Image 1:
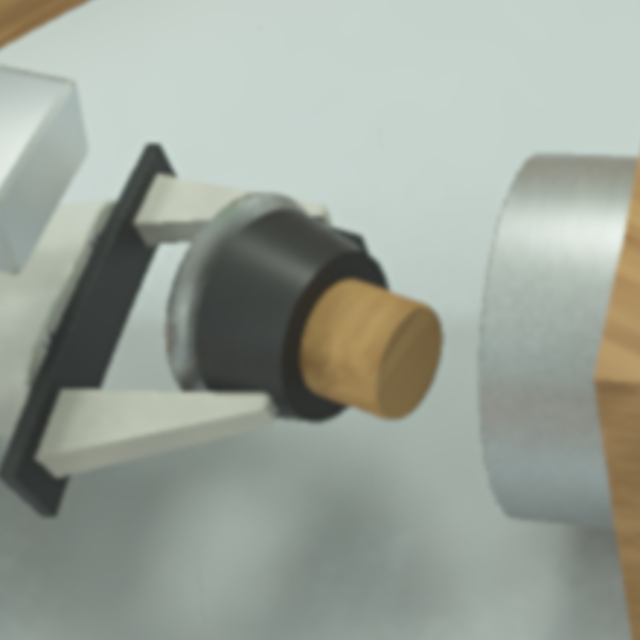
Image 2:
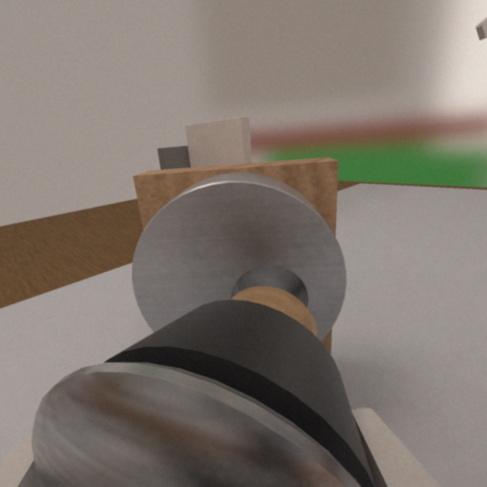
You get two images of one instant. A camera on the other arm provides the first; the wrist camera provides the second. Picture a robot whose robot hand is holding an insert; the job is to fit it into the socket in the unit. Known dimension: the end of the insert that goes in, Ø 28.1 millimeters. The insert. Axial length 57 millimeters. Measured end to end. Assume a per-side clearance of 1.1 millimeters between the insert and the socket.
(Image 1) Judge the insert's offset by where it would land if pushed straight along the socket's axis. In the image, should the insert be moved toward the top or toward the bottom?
Bottom
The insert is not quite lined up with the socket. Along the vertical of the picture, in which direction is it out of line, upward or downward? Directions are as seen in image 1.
Upward
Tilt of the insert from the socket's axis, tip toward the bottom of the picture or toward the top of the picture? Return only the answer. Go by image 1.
Down
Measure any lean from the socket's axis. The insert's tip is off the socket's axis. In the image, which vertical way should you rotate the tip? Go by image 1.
Up
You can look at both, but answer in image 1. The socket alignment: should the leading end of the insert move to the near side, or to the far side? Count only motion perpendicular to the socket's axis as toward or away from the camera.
Far side
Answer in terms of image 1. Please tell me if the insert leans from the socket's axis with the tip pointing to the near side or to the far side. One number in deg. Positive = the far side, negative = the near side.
-9
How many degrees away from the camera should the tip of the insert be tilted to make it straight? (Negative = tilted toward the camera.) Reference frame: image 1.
9°
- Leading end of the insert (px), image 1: [411, 363]
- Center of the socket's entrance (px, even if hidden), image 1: [524, 393]
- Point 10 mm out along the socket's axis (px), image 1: [481, 389]
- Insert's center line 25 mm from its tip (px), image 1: [325, 333]
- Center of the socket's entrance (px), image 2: [269, 300]
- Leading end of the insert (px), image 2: [269, 325]
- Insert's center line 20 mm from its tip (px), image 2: [250, 375]
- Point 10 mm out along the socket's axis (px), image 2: [270, 315]
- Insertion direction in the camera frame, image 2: [0.06, -0.35, 0.94]
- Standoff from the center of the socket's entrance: 25.4 mm
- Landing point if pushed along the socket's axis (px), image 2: [267, 285]
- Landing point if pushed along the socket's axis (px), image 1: [519, 372]
